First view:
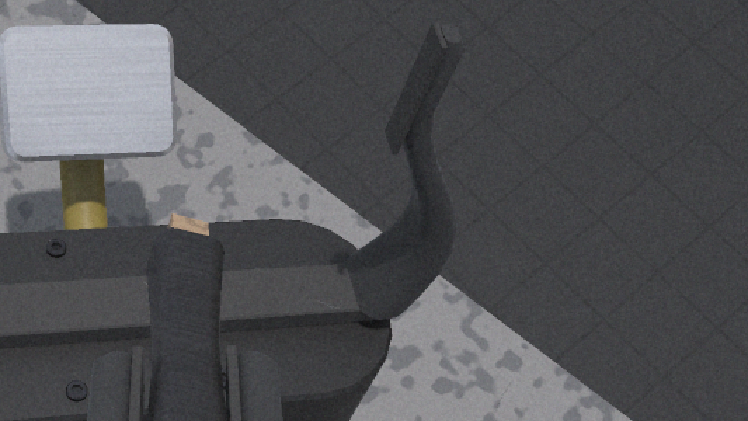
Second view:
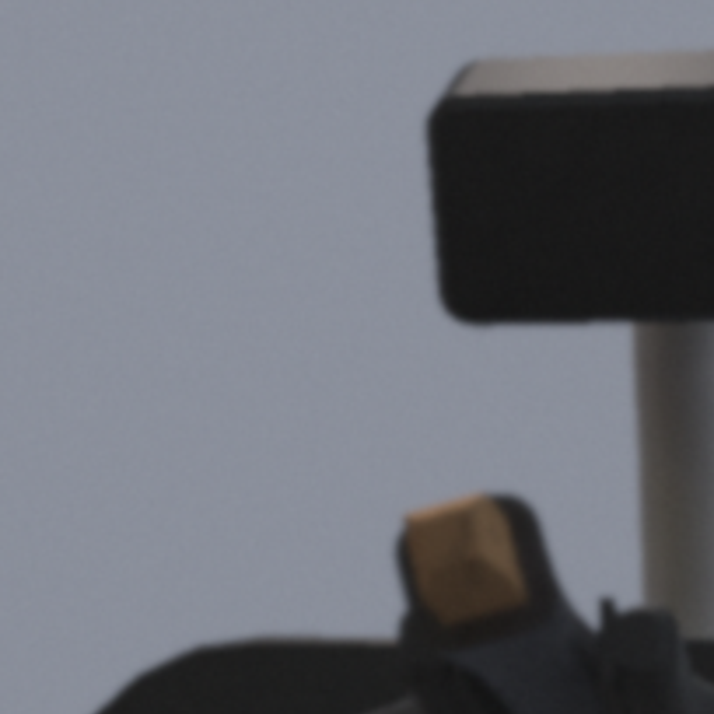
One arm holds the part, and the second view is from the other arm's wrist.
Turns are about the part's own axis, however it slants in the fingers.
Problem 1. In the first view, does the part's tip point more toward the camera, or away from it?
Away

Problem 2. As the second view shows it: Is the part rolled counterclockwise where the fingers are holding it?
Yes

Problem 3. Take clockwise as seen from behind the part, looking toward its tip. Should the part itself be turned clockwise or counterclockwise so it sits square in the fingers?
Counterclockwise

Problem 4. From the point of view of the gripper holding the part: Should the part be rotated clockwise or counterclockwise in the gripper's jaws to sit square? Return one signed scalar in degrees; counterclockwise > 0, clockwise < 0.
16

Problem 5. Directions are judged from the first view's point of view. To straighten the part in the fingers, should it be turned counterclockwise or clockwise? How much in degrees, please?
16 degrees counterclockwise
